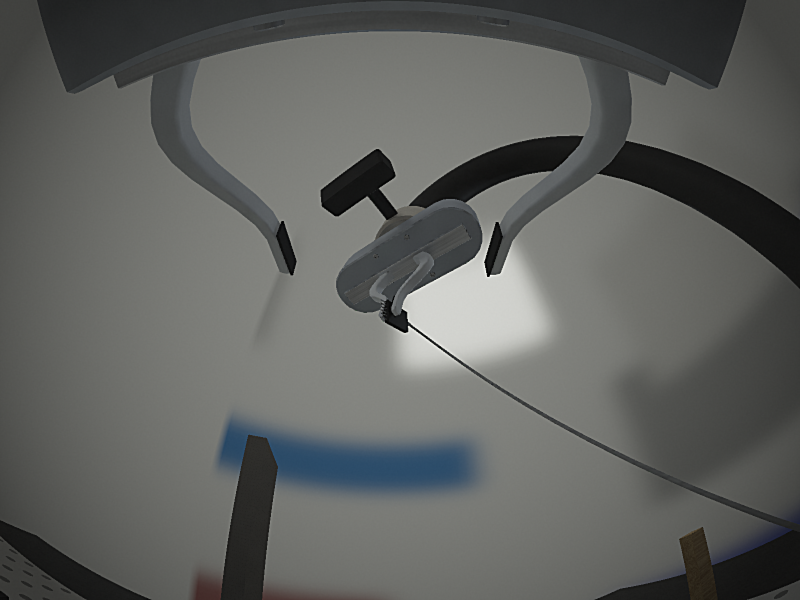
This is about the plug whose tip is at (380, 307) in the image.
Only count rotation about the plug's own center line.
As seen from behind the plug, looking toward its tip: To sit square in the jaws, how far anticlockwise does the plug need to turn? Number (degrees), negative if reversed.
-10
